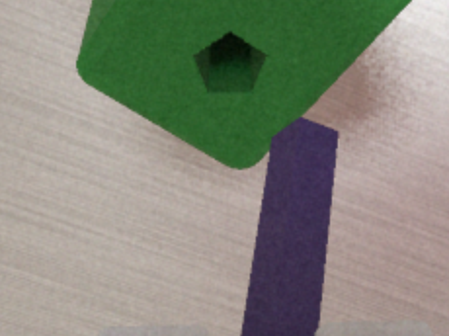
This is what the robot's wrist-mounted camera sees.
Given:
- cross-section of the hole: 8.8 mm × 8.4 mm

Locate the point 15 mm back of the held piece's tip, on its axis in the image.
[293, 245]
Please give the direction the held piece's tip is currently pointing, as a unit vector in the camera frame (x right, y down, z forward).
[0.19, -0.83, 0.53]
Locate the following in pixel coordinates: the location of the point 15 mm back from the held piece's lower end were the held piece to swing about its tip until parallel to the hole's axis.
[315, 226]
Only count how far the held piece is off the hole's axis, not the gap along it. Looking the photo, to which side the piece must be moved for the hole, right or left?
Left
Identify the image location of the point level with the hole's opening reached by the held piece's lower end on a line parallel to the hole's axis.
[301, 78]
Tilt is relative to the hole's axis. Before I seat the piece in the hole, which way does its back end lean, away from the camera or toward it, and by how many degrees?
Away from the camera, by 11 degrees.
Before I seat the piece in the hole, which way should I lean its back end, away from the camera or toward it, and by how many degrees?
Toward the camera, by 11 degrees.
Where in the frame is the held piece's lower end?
[307, 138]
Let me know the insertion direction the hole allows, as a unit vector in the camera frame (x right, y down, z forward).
[0.07, -0.71, 0.70]
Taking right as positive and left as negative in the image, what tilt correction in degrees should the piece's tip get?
-8°
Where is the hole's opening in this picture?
[229, 67]
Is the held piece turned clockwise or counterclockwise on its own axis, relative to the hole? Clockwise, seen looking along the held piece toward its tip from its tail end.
Counterclockwise
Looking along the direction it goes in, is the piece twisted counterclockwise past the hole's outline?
Yes.
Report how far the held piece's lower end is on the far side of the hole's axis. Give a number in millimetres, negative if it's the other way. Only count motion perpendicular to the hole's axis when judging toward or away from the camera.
2.2
